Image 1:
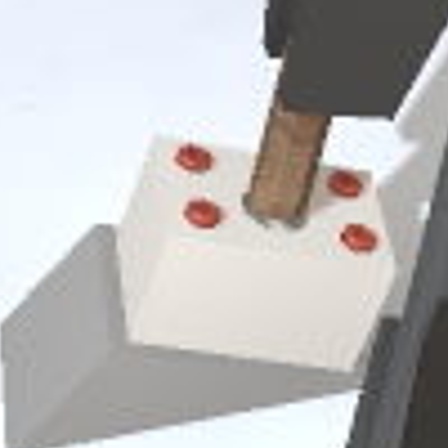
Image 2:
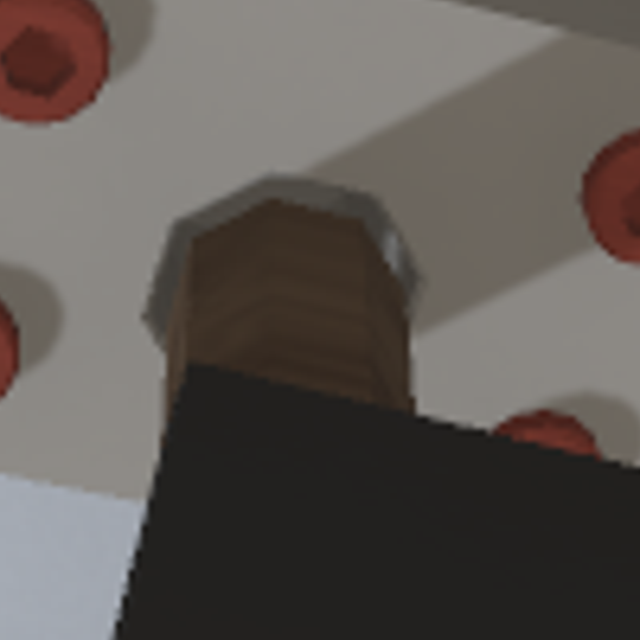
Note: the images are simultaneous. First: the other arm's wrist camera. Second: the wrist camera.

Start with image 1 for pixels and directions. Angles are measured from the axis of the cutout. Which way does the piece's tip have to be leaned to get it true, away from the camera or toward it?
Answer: Toward
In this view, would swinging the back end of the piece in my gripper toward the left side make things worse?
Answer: Yes
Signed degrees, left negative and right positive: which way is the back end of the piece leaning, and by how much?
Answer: -5.8°
